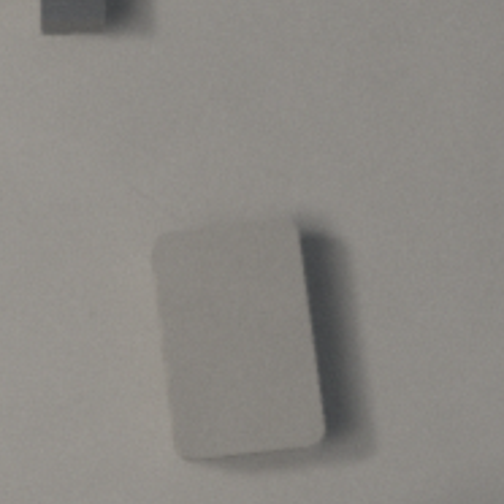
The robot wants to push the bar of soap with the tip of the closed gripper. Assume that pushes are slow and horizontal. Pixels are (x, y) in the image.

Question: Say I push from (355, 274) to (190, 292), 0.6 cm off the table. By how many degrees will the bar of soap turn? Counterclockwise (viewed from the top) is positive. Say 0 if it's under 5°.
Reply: 39
